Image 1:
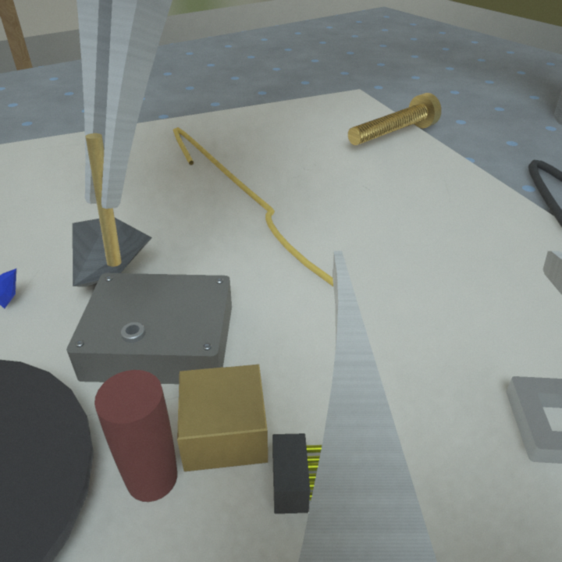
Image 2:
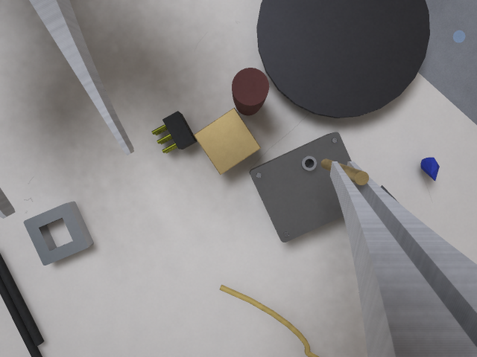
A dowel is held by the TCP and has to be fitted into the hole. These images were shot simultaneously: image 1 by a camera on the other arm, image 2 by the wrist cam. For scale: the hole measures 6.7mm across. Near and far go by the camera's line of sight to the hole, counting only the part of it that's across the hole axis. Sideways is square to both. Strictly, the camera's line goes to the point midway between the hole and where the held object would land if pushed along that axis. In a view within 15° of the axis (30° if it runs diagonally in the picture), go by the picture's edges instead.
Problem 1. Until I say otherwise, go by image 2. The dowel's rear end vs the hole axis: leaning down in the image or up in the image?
down
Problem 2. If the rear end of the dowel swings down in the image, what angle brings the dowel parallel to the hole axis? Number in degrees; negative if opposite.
-5
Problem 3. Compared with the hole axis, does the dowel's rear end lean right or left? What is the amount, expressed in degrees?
0°
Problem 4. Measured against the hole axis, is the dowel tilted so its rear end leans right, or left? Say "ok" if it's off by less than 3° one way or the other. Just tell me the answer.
ok
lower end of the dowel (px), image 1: (114, 262)
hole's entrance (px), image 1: (132, 329)
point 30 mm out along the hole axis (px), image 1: (120, 281)
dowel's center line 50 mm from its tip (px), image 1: (96, 152)
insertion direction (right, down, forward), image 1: [0.00, 0.78, 0.63]
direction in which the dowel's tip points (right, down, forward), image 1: [-0.04, 0.83, 0.56]
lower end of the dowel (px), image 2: (325, 163)
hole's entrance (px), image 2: (309, 163)
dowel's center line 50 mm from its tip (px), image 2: (356, 176)
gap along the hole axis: 40.8 mm
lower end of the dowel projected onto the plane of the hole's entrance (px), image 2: (310, 162)
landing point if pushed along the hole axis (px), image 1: (130, 329)
